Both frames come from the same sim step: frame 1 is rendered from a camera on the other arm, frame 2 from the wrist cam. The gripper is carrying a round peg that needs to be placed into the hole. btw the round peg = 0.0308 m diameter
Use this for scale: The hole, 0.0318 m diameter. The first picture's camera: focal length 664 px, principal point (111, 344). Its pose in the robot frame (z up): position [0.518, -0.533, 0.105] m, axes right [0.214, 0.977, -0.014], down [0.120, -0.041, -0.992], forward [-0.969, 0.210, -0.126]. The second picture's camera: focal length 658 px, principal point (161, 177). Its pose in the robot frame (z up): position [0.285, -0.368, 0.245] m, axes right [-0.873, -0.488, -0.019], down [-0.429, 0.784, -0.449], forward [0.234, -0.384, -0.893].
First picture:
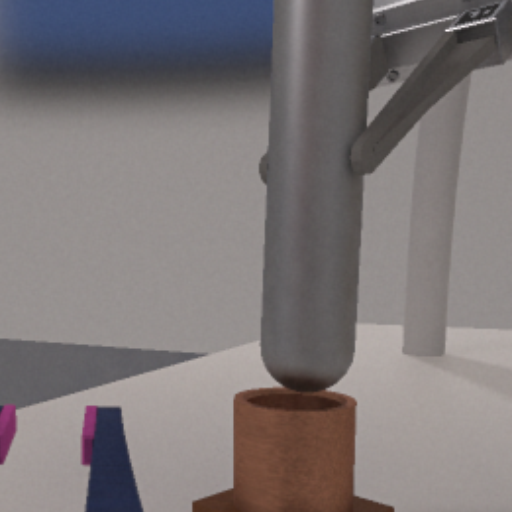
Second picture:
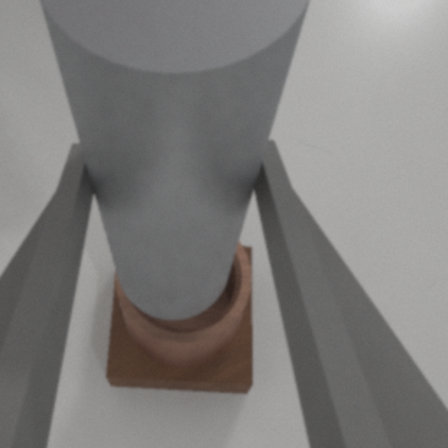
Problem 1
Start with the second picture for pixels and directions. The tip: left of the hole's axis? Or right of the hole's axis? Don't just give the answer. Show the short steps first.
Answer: Tip at (172, 277), hole at (183, 274)
Gap along the axis ≈ 2.6 mm
Pushed straight in, it lands at (172, 280)
Its miss has a component of 10.3 px left
Scale that way ≈ 3.37 px/mm
Offset = 10.3 / 3.37 = 3.1 mm
Answer: left
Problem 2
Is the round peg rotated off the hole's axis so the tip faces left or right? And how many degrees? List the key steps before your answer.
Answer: Tip at (172, 277)
50 mm back along its center line: (173, 217)
If it were straight, that would be at (171, 207)
The difference has a component of 1.4 px right
At about 4.46 px/mm, that's 1.4 / 4.46 = 0.3 mm
Its rear end leans asin(0.3 / 50) = 0° that way
Answer: 0 degrees
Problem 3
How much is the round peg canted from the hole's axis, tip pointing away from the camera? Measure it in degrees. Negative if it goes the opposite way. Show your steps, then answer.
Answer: If it were straight, the round peg would be seen about 18° from end-on
It's seen about 15° from end-on
Its rear end leans 18 - 15 = 3° toward the camera, so its tip points away from the camera
Answer: 3
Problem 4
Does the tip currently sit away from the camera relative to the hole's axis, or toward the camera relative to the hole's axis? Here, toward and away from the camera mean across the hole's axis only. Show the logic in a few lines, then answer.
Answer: The second picture: tip at (172, 277), hole at (183, 274)
The first picture: tip at (304, 391), hole at (293, 398)
Let g be the gap along the axis, d the offset away from the second picture's camera, and s the offset to the right in the second picture
s ≈ -3.1 mm
In the second picture it looks -0.9 mm out along the axis: 0.31 g + 0.95 d + 0.02 s = -0.9
In the first picture it looks 2.5 mm out along the axis: 0.98 g - 0.17 d + 0.11 s = 2.5
Solving: g = 2.6 mm, d = -1.7 mm
Answer: toward
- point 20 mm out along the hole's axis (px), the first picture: (295, 340)
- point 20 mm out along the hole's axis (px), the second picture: (183, 251)
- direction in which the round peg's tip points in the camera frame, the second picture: [0.01, 0.40, 0.91]
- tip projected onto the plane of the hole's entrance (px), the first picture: (304, 399)
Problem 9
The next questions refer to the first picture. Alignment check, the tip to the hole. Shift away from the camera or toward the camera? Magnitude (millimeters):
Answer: away, 0.2 mm
